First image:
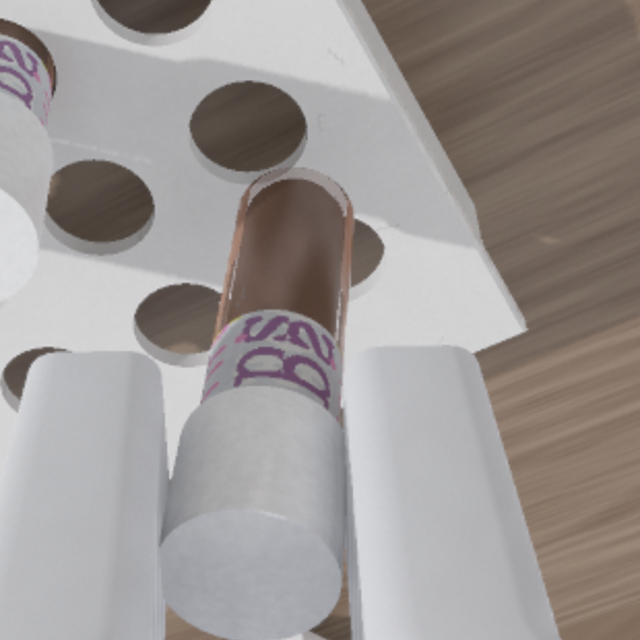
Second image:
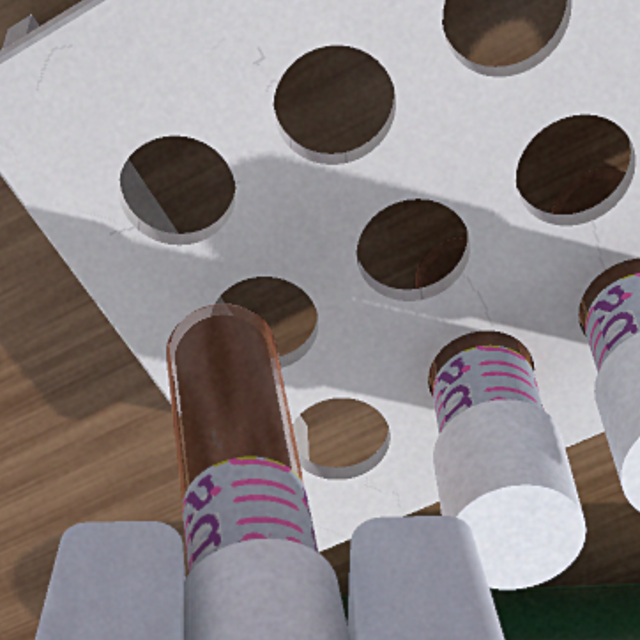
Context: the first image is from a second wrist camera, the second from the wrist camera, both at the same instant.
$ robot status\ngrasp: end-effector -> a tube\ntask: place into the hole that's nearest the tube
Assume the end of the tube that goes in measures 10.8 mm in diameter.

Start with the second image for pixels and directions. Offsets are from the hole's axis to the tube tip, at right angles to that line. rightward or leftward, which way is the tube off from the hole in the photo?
leftward

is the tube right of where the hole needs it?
no

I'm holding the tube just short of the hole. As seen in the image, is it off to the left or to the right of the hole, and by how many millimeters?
To the left, 4 mm

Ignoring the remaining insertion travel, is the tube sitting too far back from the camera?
No.

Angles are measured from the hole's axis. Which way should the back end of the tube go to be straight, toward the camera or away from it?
Toward the camera, by 3°.

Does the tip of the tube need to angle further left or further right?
Further right
